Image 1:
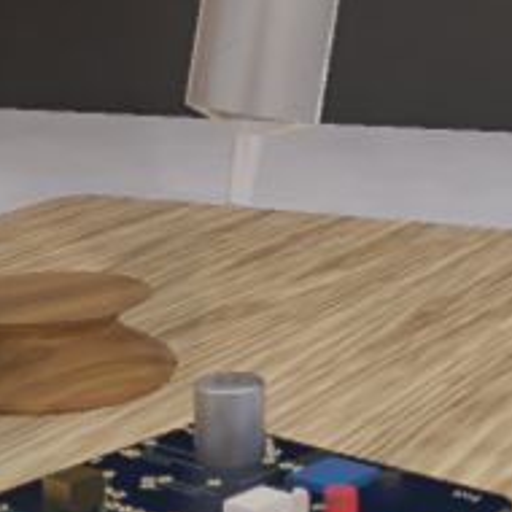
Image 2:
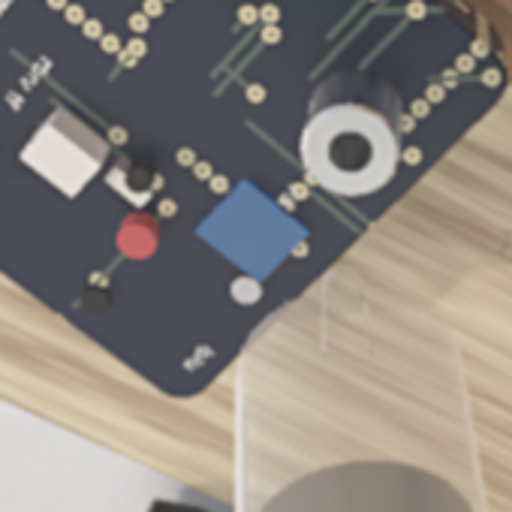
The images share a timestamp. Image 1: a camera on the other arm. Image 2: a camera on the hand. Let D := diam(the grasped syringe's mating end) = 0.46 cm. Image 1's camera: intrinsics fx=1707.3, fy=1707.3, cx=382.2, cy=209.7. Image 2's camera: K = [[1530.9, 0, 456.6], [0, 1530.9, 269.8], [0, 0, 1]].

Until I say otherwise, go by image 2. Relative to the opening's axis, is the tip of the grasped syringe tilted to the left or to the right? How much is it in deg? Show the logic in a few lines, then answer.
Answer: Tip at [341, 279]
20 mm back along its center line: [353, 421]
If it were straight, that would be at [327, 387]
The difference has a component of 31.0 px to the right
At about 11.62 px/mm, that's 31.0 / 11.62 = 2.7 mm
Its tail end leans asin(2.7 / 20) = 8° that way, so its tip points to the left
So: left, 8°
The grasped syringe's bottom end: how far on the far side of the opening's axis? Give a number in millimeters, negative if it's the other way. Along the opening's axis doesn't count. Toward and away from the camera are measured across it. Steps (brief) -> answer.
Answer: Image 2: tip at [341, 279], opening at [350, 151]
Image 1: tip at [237, 205], opening at [228, 380]
Let g be the gap along the axis, d the offset away from image 2's camera, and s the offset to the right in image 2
s ≈ 0.9 mm
In image 2 it looks 12.4 mm out along the axis: 0.39 g + 0.92 d - 0.01 s = 12.4
In image 1 it looks 26.2 mm out along the axis: 0.96 g - 0.05 d + 0.28 s = 26.2
Solving: g = 27.1 mm, d = 2.0 mm
So: 2.0
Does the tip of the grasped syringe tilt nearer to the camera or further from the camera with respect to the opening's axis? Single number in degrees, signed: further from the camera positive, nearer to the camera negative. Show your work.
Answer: If it were straight, the grasped syringe would be seen about 28° from end-on
It's seen about 38° from end-on
Its tail end leans 38 - 28 = 10° further from the camera, so its tip points nearer to the camera
So: -10
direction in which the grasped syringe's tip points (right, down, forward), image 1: [-0.16, 0.98, 0.07]
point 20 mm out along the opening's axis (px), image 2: [339, 228]
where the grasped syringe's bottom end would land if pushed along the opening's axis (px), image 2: [356, 168]
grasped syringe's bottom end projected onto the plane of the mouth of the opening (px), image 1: [241, 379]
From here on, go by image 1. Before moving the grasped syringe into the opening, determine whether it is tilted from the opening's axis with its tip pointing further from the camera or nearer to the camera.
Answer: nearer
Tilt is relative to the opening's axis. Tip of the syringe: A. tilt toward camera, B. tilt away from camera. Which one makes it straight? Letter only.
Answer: B
